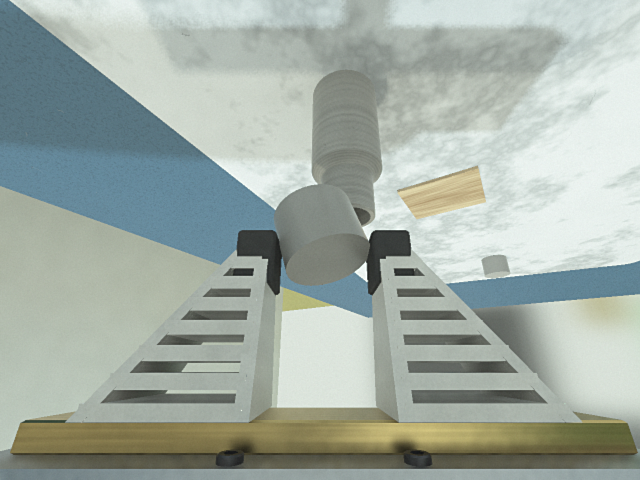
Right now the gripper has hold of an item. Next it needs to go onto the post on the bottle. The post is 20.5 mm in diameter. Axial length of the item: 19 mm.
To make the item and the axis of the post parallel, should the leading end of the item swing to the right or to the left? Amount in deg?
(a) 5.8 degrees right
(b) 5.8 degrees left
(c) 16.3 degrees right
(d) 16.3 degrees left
c

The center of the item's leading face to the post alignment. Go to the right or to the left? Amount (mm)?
Right, 12.5 mm

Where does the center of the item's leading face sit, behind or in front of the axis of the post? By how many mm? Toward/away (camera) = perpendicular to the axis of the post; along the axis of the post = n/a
In front, 15.7 mm

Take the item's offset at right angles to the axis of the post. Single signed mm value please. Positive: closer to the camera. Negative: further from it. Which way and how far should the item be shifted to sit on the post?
-15.7

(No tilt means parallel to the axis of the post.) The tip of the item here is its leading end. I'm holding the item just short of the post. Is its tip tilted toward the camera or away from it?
Away from the camera.

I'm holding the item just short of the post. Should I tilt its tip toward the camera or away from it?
Toward the camera.

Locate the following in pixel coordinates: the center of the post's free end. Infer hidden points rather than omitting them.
(348, 218)

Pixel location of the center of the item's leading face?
(312, 213)

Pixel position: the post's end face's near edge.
(349, 205)

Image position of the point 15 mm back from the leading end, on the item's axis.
(325, 250)

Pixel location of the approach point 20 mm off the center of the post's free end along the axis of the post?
(350, 268)

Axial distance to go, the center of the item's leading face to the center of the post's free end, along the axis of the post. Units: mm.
6.4 mm

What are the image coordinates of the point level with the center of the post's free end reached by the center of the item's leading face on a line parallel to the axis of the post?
(312, 196)
